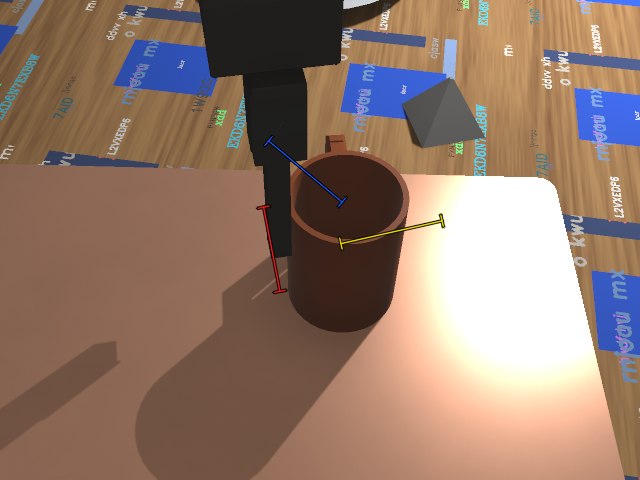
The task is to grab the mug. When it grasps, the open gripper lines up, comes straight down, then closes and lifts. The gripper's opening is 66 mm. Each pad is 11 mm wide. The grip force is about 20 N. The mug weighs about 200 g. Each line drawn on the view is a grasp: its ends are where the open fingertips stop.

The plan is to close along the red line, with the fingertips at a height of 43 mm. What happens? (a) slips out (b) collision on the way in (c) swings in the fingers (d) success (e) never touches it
e
